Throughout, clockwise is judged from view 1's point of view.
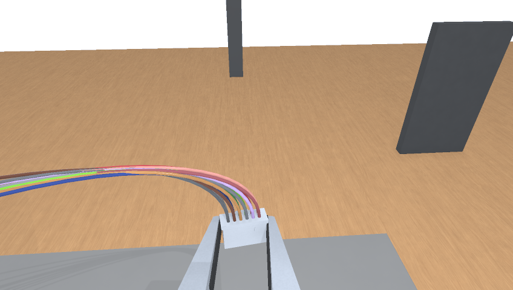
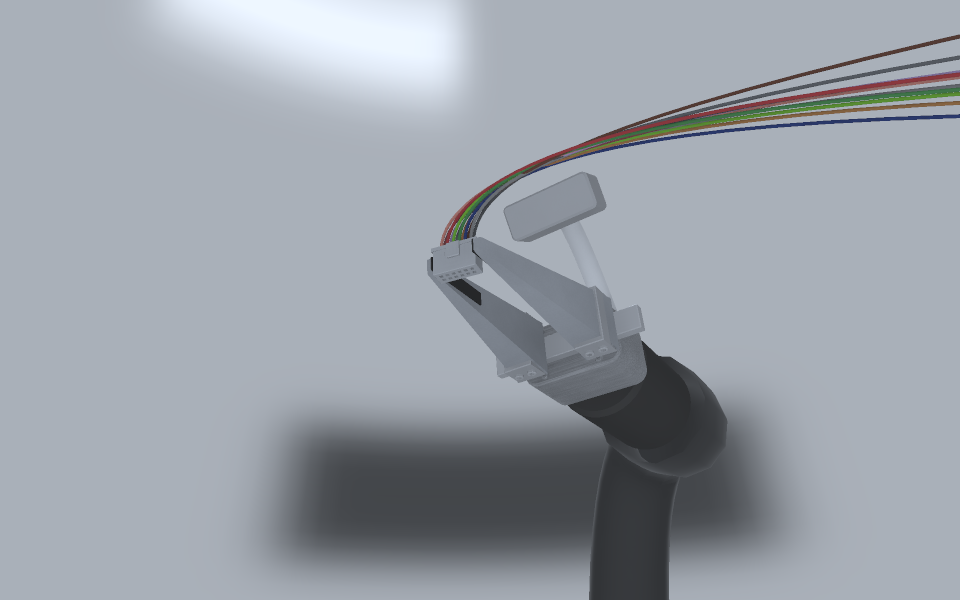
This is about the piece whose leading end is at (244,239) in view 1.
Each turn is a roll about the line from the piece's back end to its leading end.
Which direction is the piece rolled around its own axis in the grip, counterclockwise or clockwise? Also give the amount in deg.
11.7 deg counterclockwise

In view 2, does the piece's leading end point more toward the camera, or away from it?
Toward
